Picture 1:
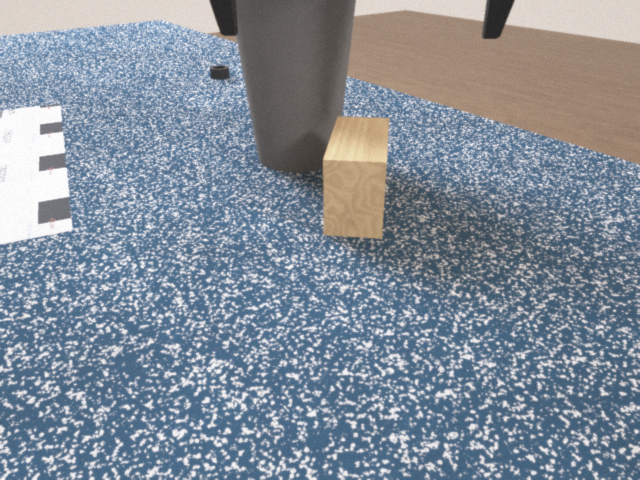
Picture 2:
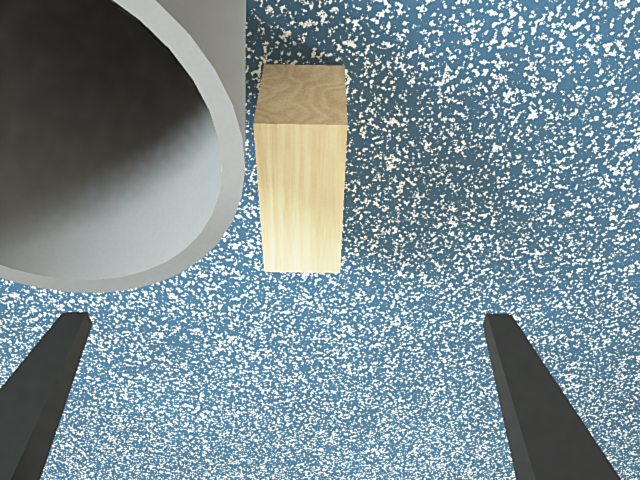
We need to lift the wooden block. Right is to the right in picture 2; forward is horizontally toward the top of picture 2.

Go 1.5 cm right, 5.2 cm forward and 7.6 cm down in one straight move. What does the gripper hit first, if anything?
The cup
